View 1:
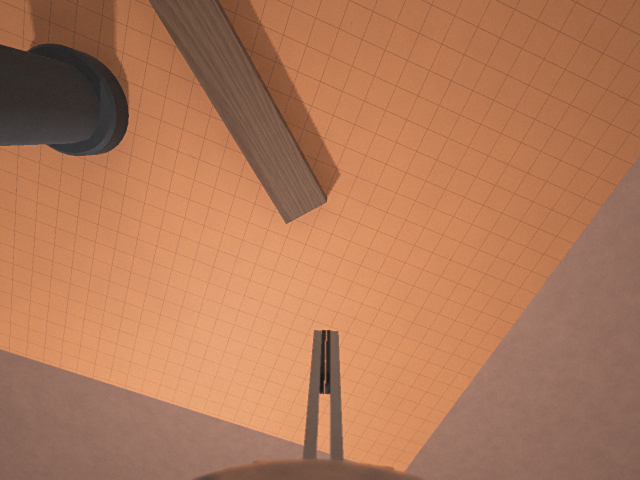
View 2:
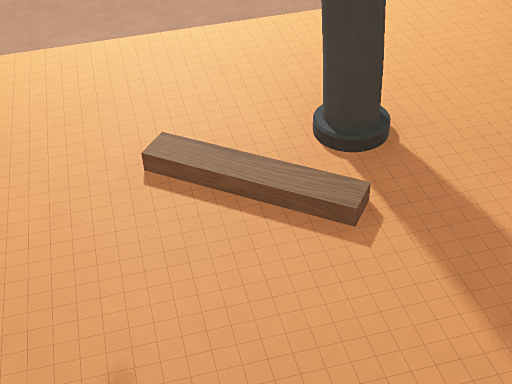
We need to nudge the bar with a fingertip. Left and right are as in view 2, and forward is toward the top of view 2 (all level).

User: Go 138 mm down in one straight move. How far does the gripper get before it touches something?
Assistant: All the way
